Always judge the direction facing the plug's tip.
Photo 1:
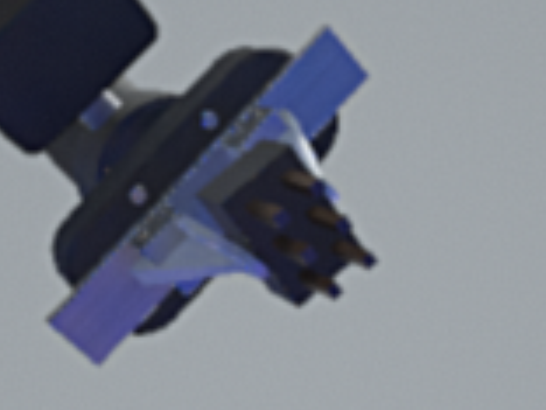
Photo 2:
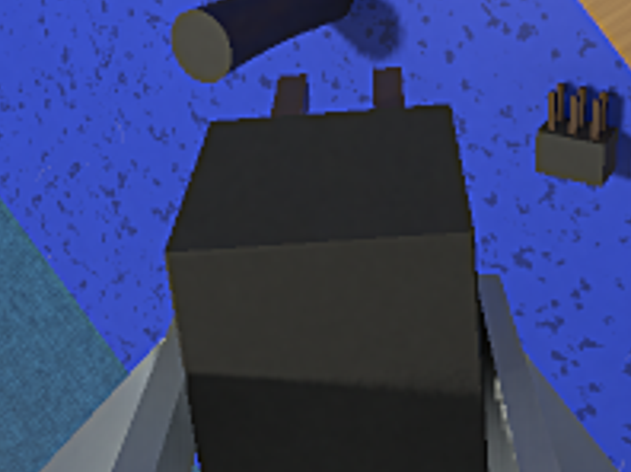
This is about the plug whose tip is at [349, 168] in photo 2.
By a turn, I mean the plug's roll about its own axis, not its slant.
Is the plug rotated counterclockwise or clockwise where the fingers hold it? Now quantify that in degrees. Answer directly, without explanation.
clockwise, 7°

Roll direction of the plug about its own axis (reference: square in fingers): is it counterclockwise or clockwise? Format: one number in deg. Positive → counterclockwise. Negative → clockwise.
-7

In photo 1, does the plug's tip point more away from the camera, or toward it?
toward
